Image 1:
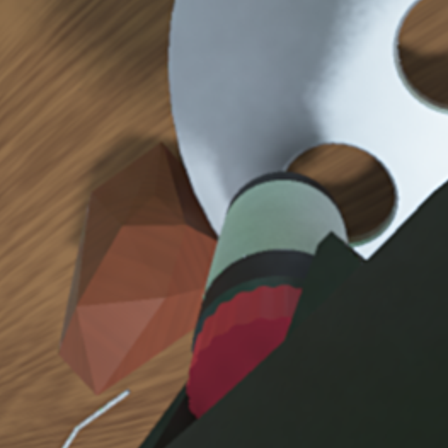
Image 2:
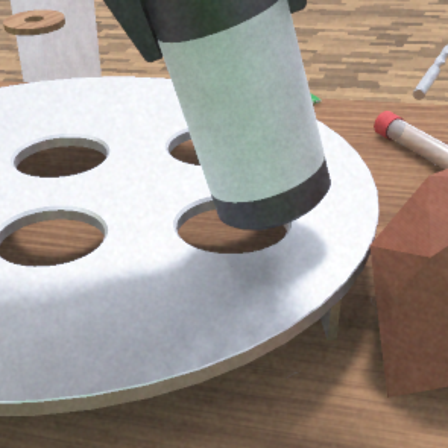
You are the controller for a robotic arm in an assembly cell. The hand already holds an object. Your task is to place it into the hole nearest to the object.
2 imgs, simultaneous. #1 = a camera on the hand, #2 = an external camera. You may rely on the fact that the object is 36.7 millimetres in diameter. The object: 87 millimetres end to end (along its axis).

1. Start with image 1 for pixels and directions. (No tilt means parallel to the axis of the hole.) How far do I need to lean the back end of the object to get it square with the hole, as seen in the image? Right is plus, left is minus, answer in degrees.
-8.4°
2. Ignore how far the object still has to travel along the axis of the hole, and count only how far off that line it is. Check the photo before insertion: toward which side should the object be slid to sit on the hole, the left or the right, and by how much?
The right, 13 mm
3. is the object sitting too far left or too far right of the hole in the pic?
too far left
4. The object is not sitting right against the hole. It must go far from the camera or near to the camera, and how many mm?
Near to the camera, by 9 mm.
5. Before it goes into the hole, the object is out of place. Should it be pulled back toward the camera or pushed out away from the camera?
Pulled back
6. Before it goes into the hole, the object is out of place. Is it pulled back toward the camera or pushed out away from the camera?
Pushed out
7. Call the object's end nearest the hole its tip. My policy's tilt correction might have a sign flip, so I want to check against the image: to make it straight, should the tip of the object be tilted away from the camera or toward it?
The tip should be tilted toward the camera.
